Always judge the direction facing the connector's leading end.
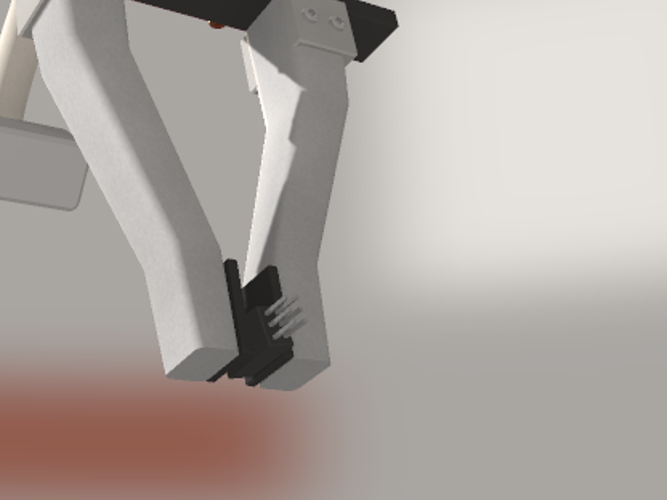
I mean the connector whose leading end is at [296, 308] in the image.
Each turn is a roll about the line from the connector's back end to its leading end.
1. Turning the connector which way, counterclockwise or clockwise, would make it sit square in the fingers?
clockwise

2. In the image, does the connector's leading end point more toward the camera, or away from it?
toward
